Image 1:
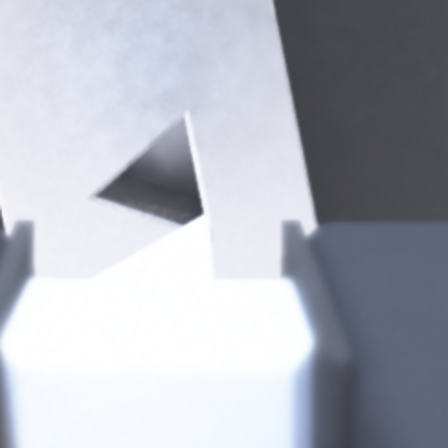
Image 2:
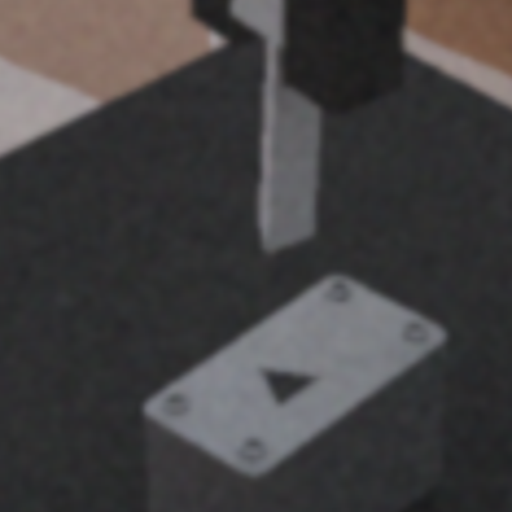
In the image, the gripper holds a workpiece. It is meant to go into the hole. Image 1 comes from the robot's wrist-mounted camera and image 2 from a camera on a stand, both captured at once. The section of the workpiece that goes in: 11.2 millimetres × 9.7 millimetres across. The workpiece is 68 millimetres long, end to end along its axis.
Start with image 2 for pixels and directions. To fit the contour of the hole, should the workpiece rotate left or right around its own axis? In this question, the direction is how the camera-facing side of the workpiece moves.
right
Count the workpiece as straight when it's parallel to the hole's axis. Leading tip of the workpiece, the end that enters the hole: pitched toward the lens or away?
Toward the lens
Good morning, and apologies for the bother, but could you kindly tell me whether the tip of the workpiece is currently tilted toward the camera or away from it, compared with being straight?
Toward
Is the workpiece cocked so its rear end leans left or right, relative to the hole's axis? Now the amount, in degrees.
right, 3°
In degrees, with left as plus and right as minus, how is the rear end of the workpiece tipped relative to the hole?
-3°
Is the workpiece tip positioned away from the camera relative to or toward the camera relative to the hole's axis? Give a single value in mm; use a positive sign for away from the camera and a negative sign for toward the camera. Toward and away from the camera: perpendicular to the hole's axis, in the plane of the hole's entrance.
-1
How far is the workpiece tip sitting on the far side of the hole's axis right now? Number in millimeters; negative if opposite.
-1
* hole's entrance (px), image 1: (162, 183)
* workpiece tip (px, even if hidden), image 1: (167, 280)
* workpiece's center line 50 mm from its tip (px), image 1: (159, 418)
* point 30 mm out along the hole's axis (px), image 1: (163, 243)
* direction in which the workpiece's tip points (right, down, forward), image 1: [0.01, -0.03, 1.00]
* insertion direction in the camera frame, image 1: [0.00, -0.10, 1.00]
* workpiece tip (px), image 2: (280, 237)
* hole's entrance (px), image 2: (287, 382)
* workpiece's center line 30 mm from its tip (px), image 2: (286, 103)
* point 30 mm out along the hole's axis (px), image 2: (286, 262)
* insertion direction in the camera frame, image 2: [0.06, 0.82, 0.57]
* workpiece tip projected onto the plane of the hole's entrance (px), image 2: (280, 386)
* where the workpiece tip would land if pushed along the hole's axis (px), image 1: (165, 200)
